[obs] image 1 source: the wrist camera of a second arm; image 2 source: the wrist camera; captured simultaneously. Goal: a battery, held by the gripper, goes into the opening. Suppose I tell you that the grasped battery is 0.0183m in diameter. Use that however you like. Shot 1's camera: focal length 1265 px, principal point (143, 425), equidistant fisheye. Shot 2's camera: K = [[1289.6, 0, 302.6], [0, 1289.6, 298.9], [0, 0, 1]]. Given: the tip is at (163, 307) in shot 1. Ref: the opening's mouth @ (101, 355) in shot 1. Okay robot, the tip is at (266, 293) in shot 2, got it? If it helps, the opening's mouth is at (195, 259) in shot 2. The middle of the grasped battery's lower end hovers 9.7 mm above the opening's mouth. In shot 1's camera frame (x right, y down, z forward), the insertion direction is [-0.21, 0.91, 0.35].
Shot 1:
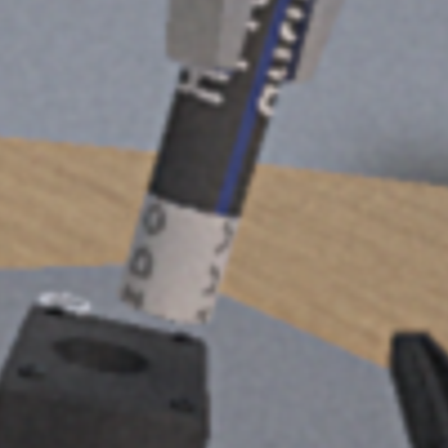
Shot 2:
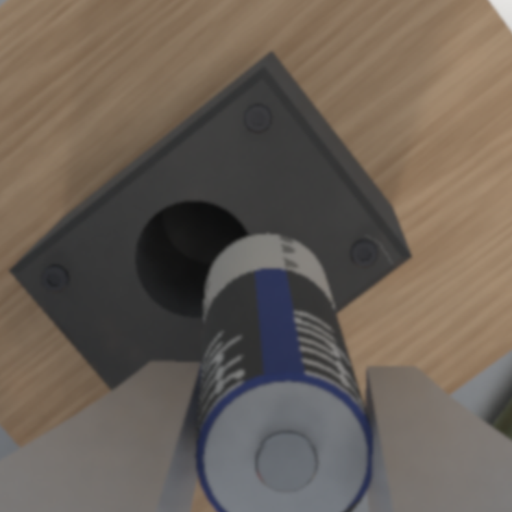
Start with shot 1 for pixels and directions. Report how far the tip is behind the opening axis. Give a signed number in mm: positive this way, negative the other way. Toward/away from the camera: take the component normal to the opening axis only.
7
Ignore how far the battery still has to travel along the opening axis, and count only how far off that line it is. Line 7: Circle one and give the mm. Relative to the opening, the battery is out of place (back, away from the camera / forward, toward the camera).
Back, away from the camera, 7 mm
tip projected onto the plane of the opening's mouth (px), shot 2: (268, 278)
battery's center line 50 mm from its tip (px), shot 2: (280, 408)
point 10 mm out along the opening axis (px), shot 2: (189, 273)
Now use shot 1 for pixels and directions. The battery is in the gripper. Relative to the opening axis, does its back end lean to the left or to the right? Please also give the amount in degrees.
right, 3 deg
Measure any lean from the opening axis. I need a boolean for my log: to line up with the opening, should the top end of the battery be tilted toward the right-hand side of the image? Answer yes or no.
no
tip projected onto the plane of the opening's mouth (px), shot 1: (152, 354)
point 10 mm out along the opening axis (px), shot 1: (112, 305)
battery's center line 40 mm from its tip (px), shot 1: (221, 106)
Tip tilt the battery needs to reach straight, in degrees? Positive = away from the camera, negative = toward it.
+2°
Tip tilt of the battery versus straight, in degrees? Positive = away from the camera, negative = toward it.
-2°
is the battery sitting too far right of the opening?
yes
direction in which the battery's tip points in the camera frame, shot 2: [-0.06, -0.26, 0.96]
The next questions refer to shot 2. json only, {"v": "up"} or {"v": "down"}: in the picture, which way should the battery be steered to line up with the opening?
{"v": "up"}
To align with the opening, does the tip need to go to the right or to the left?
left
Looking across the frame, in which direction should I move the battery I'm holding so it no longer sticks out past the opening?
To the left.
